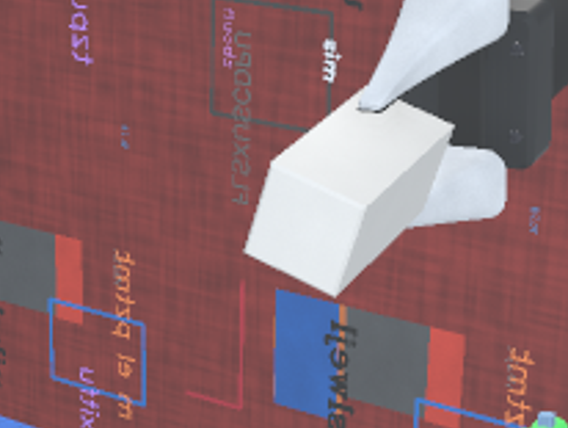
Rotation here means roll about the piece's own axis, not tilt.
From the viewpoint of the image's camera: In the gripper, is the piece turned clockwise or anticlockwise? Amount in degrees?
19.9° clockwise
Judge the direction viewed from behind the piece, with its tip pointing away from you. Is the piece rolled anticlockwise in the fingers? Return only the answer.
Yes
